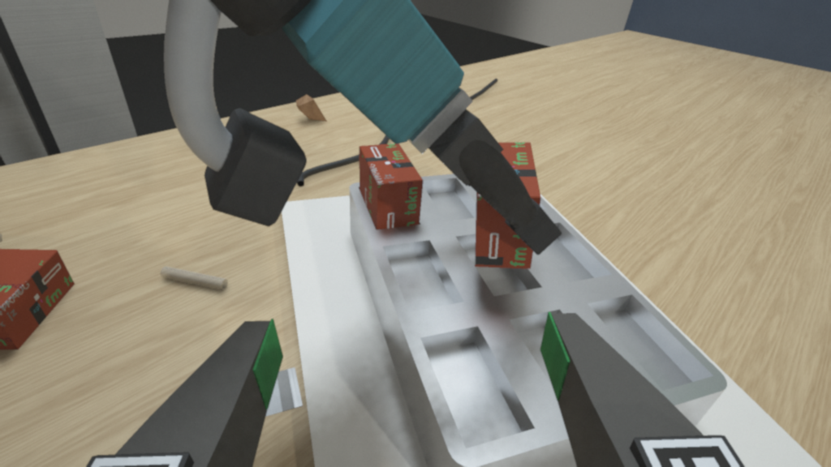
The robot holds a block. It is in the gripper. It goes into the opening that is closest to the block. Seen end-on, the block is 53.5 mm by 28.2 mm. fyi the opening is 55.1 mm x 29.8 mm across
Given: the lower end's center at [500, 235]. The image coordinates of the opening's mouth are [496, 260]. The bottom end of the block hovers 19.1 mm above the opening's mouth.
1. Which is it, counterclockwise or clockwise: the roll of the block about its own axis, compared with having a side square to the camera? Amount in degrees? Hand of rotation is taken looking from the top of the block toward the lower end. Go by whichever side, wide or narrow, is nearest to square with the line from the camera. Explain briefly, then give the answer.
Across its lower end, its midline runs from [476, 235] to [525, 236]
Square to the camera, that would run from [476, 233] to [525, 237]
So it's rolled about 5° counterclockwise
Answer: counterclockwise, 5°
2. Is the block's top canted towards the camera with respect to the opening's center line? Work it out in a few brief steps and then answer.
If it were straight, the block would be seen about 56° from end-on
It's seen about 51° from end-on
Its top leans 56 - 51 = 5° towards the camera, so its lower end points away from the camera
Answer: yes
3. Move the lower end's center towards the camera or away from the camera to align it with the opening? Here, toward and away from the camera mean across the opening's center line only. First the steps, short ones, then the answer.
Lower end at [500, 235], opening at [496, 260]
Gap along the axis ≈ 19.1 mm
Pushed straight in, it lands at [494, 262]
Its miss has a component of 2.1 px towards the camera
Scale that way ≈ 1.03 px/mm
Offset = 2.1 / 1.03 = 2.0 mm
Answer: away
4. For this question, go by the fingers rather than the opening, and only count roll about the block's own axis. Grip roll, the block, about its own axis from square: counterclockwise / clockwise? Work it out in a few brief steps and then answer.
Across its lower end, its midline runs from [476, 235] to [525, 236]
Square in the fingers, that would run from [479, 242] to [521, 229]
So it's rolled about 30° clockwise
Answer: clockwise
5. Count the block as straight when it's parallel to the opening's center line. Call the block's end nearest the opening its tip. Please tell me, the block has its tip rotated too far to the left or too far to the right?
Too far to the right.
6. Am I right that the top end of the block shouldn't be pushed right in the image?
No
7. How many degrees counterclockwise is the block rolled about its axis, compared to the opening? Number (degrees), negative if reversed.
-24
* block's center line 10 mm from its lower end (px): [501, 221]
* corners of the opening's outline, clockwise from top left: [455, 236], [498, 230], [542, 287], [494, 296]
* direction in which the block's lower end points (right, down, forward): [0.05, 0.78, 0.62]
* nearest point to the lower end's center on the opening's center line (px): [502, 234]
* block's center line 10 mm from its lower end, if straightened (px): [504, 221]
